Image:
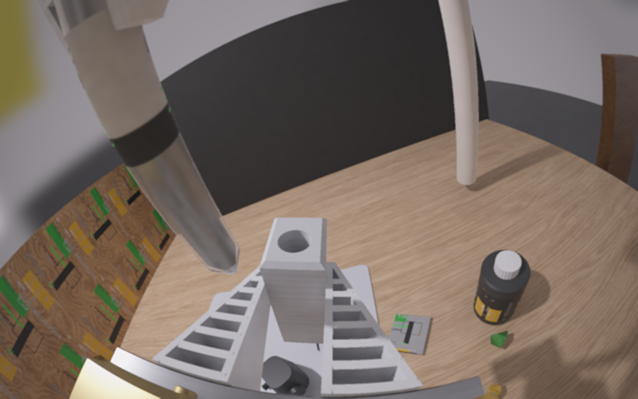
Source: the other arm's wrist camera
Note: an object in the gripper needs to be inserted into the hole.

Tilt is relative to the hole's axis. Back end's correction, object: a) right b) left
a
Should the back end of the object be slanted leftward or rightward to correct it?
It should be slanted rightward.
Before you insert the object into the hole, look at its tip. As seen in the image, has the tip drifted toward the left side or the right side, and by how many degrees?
The right side, 7 degrees
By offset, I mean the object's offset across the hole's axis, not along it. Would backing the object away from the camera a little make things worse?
No
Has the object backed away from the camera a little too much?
No
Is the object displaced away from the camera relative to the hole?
No
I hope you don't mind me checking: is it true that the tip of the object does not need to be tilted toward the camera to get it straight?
No
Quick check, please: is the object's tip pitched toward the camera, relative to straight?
No
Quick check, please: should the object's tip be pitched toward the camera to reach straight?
Yes
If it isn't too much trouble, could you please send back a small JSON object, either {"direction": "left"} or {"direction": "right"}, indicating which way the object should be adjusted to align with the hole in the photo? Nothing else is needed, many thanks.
{"direction": "right"}
